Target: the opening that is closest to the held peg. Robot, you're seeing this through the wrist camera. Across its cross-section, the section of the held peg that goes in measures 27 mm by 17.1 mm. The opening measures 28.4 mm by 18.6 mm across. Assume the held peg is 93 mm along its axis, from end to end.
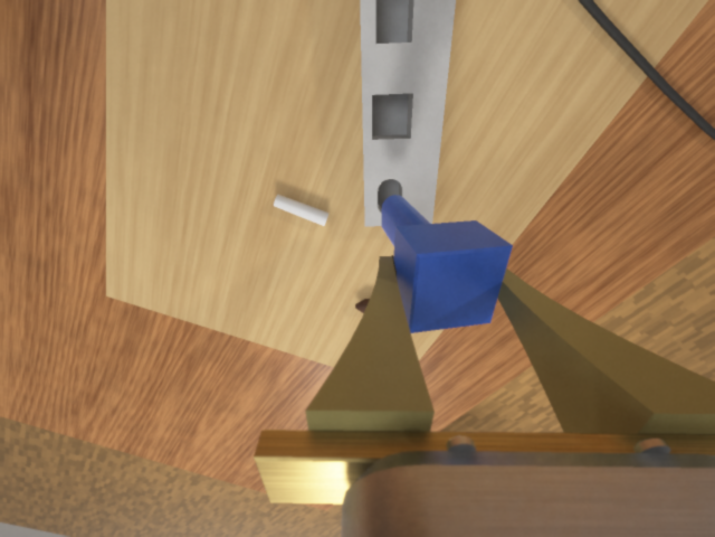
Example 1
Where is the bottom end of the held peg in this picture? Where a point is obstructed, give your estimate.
x=393, y=214

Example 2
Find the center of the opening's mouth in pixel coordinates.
x=390, y=198

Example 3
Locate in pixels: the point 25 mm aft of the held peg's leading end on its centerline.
x=405, y=228

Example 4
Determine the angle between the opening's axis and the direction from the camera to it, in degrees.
18

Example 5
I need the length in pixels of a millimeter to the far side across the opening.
1.3

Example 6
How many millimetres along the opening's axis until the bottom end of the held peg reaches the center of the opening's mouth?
Can't tell exactly at this size: probably 13 to 37 mm. A closer look would settle it.

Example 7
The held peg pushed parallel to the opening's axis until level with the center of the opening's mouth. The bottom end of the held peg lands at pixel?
x=389, y=199

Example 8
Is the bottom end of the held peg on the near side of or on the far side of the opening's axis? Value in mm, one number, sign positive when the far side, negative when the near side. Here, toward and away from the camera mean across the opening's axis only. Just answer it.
0.9

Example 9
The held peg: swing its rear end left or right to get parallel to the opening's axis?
left

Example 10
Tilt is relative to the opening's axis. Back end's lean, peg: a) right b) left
a

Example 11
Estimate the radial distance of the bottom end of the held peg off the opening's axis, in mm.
1.0
